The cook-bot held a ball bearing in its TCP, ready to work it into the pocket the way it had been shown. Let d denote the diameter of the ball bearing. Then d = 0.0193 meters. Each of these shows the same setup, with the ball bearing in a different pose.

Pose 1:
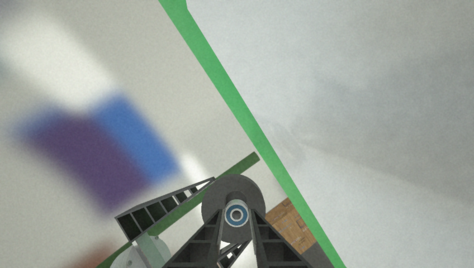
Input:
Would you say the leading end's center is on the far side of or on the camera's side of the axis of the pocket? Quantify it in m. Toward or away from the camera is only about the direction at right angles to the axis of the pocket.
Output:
0.0006 m to the camera's side

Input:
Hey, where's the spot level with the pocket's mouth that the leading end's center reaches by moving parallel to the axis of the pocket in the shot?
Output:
(238, 201)

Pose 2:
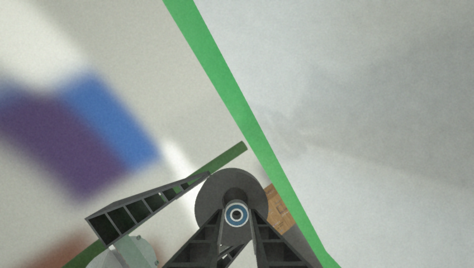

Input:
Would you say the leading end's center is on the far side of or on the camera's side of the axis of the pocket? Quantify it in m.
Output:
0.0076 m to the far side

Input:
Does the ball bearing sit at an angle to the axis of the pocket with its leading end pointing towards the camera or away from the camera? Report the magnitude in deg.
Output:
3° towards

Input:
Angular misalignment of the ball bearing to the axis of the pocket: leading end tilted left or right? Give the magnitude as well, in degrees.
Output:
2° right

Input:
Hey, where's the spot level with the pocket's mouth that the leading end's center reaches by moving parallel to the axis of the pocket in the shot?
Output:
(236, 209)

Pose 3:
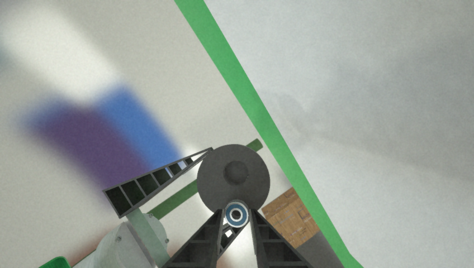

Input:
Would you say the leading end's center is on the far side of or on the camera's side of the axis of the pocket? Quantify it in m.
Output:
0.0289 m to the far side

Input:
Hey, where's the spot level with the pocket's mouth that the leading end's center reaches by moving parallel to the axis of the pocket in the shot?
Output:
(237, 210)

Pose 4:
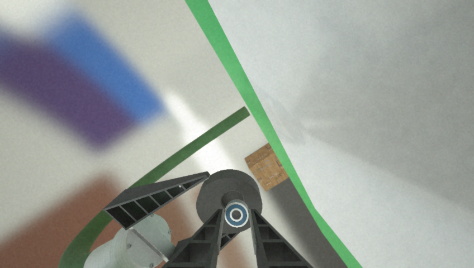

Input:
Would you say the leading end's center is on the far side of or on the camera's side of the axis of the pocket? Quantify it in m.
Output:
0.0033 m to the camera's side

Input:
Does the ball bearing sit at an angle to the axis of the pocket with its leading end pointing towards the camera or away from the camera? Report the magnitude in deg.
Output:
17° away

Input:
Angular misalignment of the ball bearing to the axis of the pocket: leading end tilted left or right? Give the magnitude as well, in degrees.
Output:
6° right

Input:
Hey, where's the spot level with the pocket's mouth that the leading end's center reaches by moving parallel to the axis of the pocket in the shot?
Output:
(237, 198)
